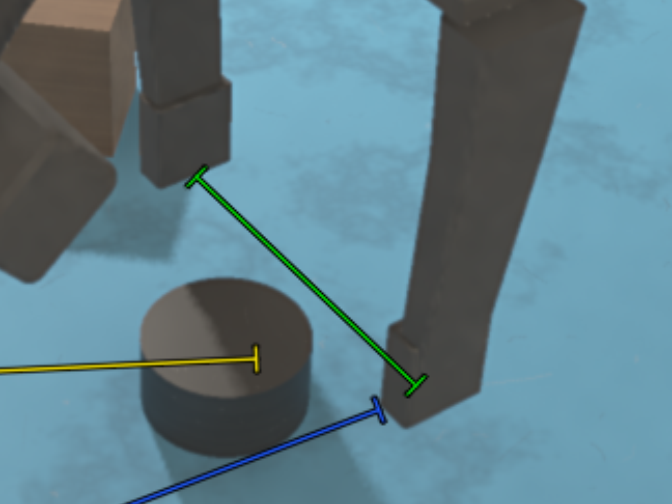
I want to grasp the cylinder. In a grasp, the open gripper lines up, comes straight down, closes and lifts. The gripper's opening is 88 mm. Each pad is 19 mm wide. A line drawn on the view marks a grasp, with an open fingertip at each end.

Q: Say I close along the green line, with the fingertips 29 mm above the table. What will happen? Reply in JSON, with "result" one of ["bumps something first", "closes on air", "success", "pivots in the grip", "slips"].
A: {"result": "closes on air"}
